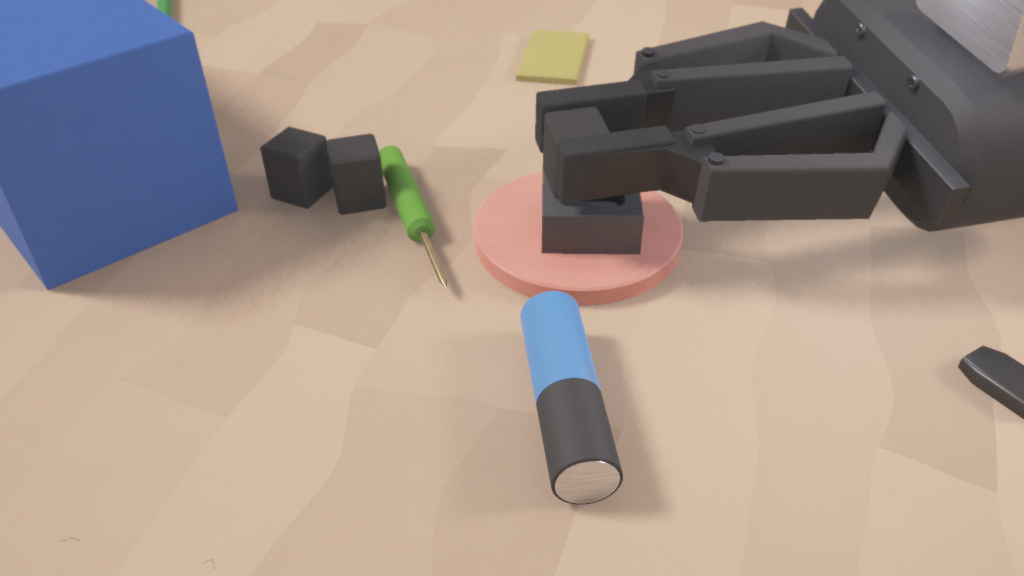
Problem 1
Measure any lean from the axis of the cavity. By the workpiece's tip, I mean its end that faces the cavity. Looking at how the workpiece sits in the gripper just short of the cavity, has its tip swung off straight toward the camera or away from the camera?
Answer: Its tip has swung 5.8° away from the camera.

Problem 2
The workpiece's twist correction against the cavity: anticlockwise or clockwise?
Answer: The twist correction is clockwise.

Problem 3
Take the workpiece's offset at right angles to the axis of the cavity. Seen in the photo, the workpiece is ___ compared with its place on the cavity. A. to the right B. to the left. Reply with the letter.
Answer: B

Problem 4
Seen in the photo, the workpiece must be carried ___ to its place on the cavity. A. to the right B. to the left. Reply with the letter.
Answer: A
